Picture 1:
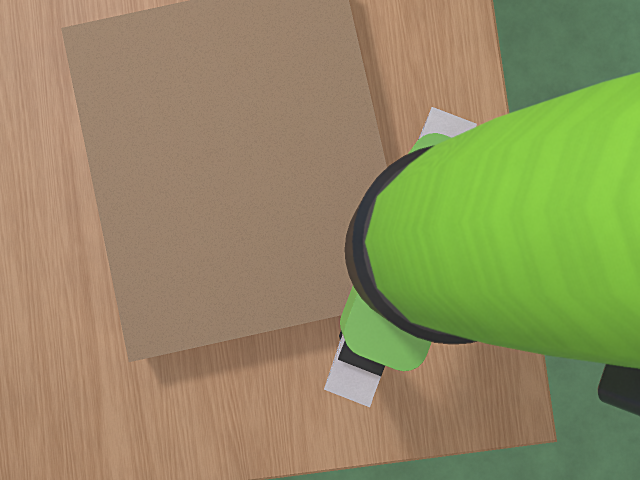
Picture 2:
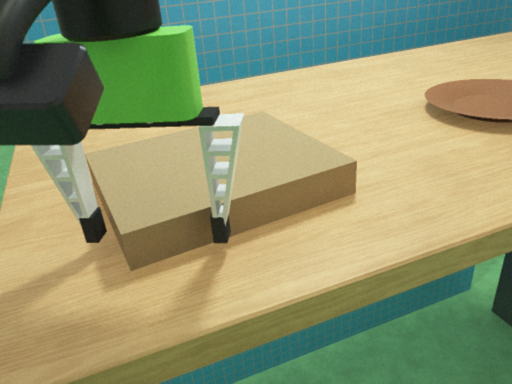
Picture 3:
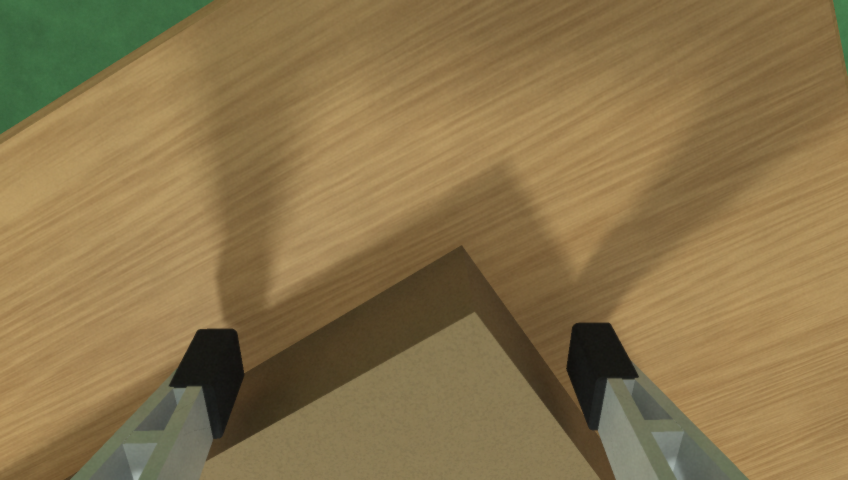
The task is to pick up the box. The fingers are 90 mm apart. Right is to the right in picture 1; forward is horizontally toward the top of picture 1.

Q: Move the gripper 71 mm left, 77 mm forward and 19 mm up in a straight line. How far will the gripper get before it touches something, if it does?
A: About 7 mm
